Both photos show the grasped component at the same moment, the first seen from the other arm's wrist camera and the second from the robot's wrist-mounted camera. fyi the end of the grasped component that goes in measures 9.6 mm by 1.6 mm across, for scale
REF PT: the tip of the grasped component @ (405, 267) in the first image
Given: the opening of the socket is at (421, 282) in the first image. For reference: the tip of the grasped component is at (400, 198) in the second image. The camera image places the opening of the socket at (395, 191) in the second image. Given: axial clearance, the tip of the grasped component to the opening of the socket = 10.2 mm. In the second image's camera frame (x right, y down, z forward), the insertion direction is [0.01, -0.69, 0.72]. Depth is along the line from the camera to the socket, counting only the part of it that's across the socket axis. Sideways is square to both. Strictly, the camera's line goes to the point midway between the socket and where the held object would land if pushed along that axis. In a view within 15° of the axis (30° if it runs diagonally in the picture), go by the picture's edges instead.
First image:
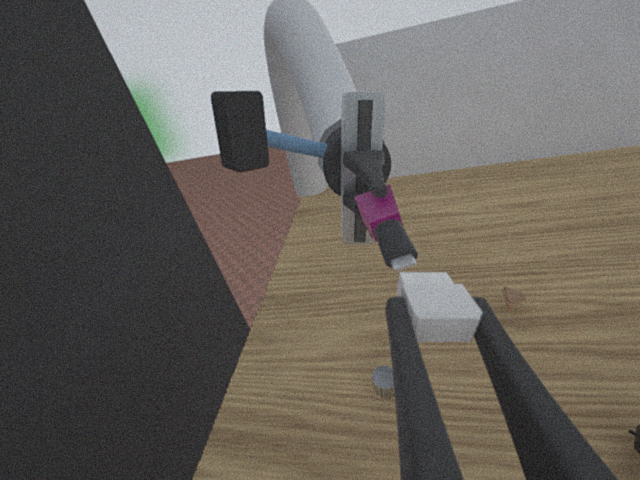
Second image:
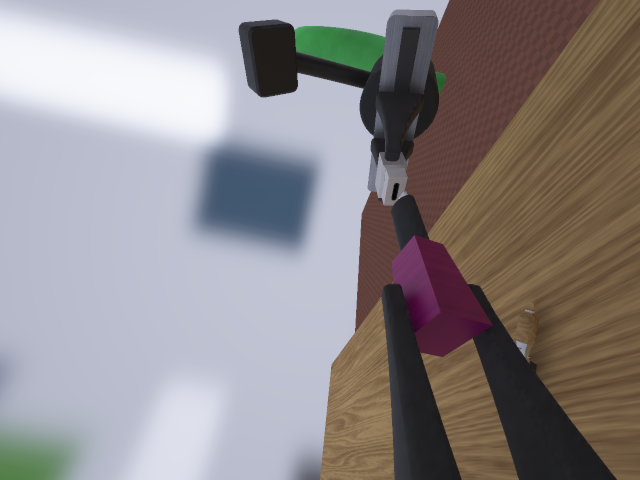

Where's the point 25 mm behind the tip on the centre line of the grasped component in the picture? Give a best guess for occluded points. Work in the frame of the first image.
(391, 238)
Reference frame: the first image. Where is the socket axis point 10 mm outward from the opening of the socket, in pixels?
(413, 267)
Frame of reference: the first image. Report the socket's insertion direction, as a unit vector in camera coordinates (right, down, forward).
[0.00, 0.47, -0.88]
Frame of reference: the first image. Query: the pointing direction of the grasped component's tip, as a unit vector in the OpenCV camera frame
[0.00, 0.48, -0.87]
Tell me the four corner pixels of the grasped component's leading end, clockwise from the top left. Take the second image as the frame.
(403, 190), (406, 191), (396, 205), (393, 205)
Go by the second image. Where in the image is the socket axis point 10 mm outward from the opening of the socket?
(399, 203)
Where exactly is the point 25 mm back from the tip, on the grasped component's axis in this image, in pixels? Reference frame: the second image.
(410, 234)
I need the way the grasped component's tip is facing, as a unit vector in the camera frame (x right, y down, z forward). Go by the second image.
[0.02, -0.69, 0.72]
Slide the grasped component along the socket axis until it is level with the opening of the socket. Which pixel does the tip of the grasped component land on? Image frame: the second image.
(396, 186)
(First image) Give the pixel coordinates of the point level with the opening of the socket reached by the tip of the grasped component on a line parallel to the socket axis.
(412, 282)
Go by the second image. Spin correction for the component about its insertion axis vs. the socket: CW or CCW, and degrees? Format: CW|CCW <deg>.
CCW 22
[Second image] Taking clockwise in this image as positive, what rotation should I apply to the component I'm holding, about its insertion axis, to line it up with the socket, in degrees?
-22°
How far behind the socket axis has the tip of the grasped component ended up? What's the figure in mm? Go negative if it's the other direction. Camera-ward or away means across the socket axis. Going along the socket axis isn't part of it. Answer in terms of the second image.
-3.1
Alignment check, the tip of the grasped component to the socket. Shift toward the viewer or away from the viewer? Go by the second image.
Away
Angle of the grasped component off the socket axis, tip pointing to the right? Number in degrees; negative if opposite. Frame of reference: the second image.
1
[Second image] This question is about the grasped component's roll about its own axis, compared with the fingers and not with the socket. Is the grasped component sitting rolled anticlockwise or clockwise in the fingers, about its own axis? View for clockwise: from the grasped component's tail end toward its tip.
Clockwise
